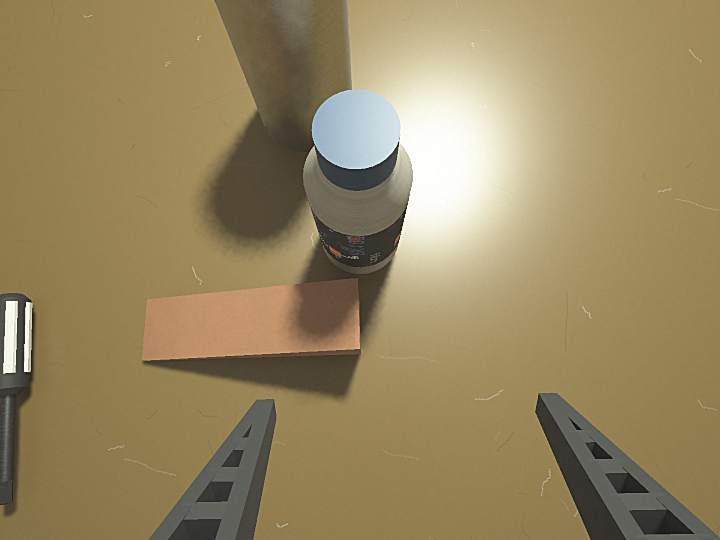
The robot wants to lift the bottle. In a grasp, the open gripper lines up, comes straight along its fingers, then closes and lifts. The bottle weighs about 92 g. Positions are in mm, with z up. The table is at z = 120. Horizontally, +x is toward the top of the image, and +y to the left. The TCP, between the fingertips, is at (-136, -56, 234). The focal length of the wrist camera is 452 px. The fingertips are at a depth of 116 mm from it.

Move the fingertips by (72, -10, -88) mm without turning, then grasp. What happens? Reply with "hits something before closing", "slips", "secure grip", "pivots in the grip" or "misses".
hits something before closing
